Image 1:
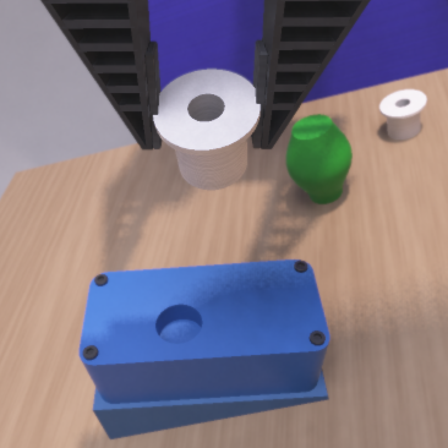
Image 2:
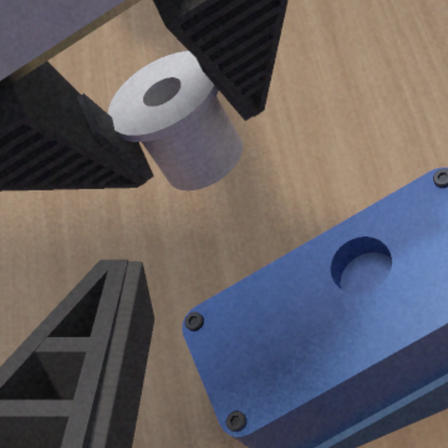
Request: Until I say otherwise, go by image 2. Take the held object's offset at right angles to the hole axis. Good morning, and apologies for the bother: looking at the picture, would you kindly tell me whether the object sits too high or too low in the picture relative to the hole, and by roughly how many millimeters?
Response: Too low, by 8 mm
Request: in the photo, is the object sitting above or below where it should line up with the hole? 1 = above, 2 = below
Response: 2
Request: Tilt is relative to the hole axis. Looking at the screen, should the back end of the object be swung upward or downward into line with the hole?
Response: downward
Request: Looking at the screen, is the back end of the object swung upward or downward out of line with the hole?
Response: upward
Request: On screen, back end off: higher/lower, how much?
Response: Higher, 14°
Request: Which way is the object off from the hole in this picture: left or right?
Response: left
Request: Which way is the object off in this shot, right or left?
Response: It's off to the left.
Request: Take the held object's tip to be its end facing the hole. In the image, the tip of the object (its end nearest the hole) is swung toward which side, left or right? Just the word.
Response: right
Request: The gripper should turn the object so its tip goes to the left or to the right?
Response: So the tip goes to the left.
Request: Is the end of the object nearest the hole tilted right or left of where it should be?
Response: right
